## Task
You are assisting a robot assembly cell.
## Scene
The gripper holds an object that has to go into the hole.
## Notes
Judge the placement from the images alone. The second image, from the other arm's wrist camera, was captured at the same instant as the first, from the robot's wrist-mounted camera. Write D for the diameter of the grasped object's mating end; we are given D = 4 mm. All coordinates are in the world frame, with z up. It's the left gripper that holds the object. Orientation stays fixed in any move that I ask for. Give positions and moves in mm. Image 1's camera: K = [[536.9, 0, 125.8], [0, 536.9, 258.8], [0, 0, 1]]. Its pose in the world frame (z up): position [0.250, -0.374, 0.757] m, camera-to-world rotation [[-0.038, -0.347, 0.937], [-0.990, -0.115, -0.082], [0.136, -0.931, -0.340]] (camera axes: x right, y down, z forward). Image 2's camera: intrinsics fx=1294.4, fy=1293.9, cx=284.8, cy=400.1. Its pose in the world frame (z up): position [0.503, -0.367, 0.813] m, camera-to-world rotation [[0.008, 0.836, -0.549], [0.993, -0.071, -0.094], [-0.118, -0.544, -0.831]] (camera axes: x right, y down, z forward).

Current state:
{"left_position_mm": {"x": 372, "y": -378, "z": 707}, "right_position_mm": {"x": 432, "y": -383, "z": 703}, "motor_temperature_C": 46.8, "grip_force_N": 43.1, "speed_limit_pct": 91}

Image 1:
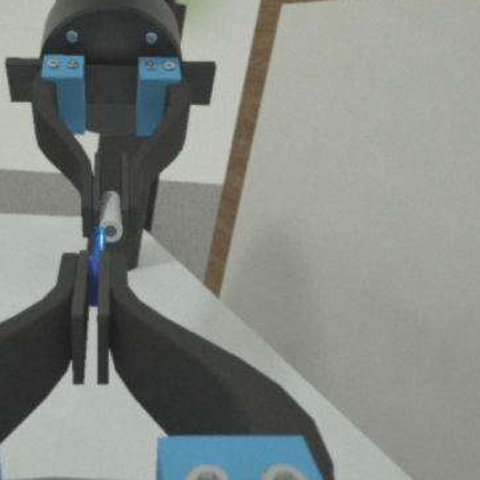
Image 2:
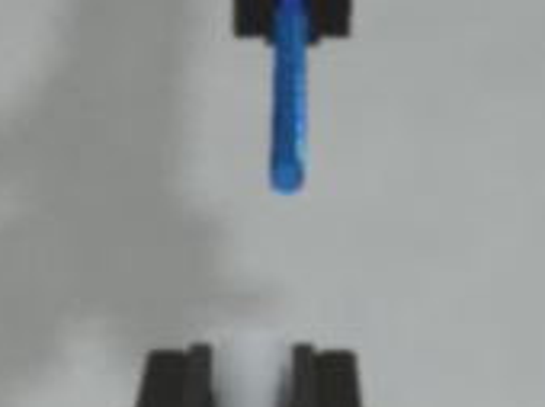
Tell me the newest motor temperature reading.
46.8 C
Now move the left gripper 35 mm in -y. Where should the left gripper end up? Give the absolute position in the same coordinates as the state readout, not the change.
{"x": 372, "y": -413, "z": 707}
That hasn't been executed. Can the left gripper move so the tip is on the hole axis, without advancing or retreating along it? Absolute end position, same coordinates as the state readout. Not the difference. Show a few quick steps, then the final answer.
Now at {"x": 372, "y": -378, "z": 707}
Move by {"x": 0, "y": -4, "z": -6}
x: 372 + 0 = 372
y: -378 - 4 = -382
z: 707 - 6 = 701
Answer: {"x": 372, "y": -382, "z": 701}
